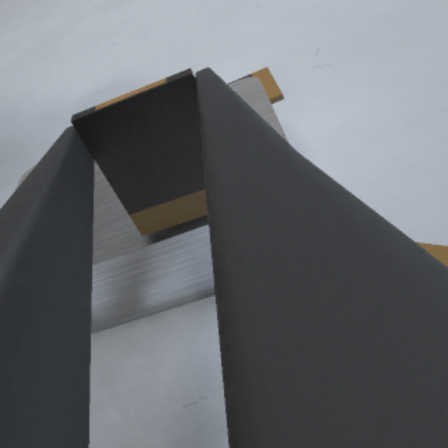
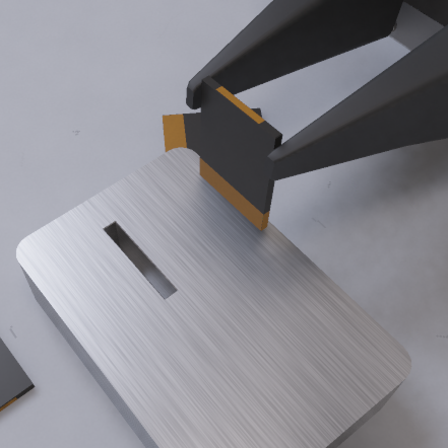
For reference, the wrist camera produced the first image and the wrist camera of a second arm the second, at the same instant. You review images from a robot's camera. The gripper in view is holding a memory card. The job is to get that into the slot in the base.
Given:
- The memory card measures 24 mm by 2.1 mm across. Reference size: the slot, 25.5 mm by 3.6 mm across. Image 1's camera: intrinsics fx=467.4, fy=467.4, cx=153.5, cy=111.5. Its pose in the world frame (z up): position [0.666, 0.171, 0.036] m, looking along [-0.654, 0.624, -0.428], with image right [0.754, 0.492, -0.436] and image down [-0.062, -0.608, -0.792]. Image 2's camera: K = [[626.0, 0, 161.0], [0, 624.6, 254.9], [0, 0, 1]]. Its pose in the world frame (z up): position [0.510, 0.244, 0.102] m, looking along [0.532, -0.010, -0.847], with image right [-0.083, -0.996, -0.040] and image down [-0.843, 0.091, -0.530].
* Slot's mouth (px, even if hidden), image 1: [191, 143]
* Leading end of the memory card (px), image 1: [194, 216]
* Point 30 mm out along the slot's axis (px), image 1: [141, 47]
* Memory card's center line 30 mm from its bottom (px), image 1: [133, 103]
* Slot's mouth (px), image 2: [139, 258]
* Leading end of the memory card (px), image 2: [232, 200]
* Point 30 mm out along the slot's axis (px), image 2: [128, 181]
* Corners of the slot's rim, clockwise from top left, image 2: [103, 228], [115, 221], [177, 290], [164, 298]
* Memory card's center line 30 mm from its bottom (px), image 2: [240, 112]
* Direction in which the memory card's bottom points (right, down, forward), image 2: [0.04, 0.57, 0.82]
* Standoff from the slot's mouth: 0.1 cm
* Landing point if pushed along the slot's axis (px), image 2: [232, 201]
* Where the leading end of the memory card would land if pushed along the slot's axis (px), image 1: [195, 218]

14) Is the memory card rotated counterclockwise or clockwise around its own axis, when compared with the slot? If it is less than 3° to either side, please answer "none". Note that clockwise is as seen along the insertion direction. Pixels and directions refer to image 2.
none

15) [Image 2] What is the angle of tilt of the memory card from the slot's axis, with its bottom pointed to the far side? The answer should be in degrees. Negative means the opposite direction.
-3

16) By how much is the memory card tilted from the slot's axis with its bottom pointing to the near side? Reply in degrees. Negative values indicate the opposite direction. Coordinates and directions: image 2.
3

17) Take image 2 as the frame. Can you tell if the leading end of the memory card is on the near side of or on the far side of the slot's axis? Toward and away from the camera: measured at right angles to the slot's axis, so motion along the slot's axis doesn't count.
Far side

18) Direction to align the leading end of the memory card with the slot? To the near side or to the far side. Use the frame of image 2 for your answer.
Near side

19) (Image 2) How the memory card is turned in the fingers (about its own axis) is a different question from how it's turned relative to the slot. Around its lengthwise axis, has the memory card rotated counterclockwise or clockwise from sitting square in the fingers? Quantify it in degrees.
0°
